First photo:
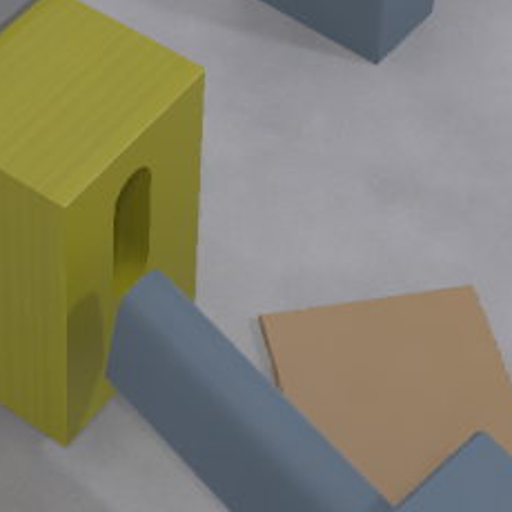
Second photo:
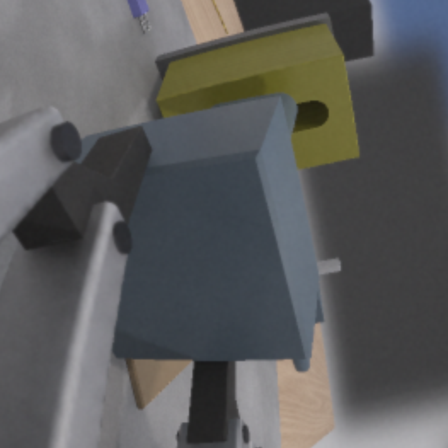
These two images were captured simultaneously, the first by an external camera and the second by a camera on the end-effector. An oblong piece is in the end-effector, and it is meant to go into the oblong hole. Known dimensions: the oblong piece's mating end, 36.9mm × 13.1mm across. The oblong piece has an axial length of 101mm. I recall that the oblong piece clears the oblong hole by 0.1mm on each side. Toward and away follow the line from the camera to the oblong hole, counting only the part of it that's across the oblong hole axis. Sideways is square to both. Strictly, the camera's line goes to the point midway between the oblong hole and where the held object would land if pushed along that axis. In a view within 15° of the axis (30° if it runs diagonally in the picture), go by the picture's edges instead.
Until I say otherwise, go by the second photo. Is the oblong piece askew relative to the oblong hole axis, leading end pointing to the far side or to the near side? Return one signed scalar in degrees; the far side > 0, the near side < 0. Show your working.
Leading end at [251, 113]
50 mm back along its center line: [222, 171]
If it were straight, that would be at [253, 191]
The difference has a component of 20.5 px to the near side
At about 2.68 px/mm, that's 20.5 / 2.68 = 7.6 mm
Its rear end leans asin(7.6 / 50) = 9° that way, so its leading end points to the far side
So: 9
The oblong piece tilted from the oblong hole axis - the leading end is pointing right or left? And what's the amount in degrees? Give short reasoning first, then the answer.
Leading end at [251, 113]
50 mm back along its center line: [222, 171]
If it were straight, that would be at [253, 191]
The difference has a component of 28.0 px left
At about 3.31 px/mm, that's 28.0 / 3.31 = 8.5 mm
Its rear end leans asin(8.5 / 50) = 10° that way, so its leading end points right
So: 10° right
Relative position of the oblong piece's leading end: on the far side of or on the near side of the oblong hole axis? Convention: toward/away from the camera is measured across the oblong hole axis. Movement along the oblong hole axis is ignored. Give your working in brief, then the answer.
The second photo: leading end at [251, 113], oblong hole at [286, 120]
The first photo: leading end at [133, 325], oblong hole at [132, 232]
Let g be the gap along the axis, d the offset away from the second photo's camera, and s the offset to the right in the second photo
s ≈ -13.9 mm
In the second photo it looks -4.9 mm out along the axis: 0.49 g + 0.87 d + 0.06 s = -4.9
In the first photo it looks 10.0 mm out along the axis: 0.92 g + 0.27 d - 0.28 s = 10.0
Solving: g = 9.6 mm, d = -10.1 mm
So: near side
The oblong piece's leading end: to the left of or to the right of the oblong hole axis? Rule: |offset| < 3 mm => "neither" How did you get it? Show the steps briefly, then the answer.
Leading end at [251, 113], oblong hole at [286, 120]
Gap along the axis ≈ 9.5 mm
Pushed straight in, it lands at [250, 102]
Its miss has a component of 33.4 px left
Scale that way ≈ 2.4 px/mm
Offset = 33.4 / 2.4 = 13.9 mm
So: left
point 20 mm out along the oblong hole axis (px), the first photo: [206, 276]
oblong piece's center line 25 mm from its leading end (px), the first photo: [212, 408]
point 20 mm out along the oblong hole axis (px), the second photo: [290, 145]
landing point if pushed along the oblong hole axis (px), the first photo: [99, 303]
